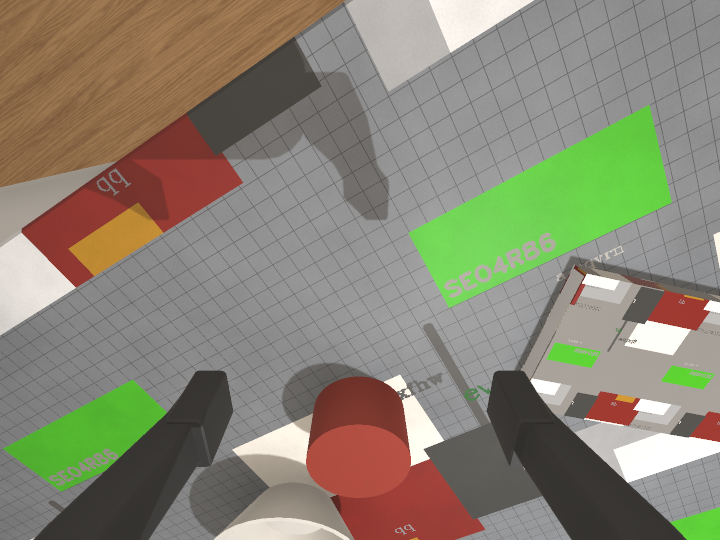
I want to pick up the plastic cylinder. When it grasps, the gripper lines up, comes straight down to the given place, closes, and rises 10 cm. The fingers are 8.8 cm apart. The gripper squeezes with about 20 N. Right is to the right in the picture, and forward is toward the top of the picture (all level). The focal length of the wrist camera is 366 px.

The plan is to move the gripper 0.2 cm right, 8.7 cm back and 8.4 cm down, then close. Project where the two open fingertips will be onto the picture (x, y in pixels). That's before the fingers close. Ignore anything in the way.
(294, 403) and (430, 403)

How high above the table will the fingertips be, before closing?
1.1 cm

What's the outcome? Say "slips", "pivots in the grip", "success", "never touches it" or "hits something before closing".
success

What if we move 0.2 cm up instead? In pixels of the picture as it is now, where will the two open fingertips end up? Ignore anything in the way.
(228, 396) and (491, 396)

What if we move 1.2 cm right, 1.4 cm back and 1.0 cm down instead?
(275, 402) and (506, 402)

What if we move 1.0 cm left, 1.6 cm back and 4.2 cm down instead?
(242, 354) and (432, 354)
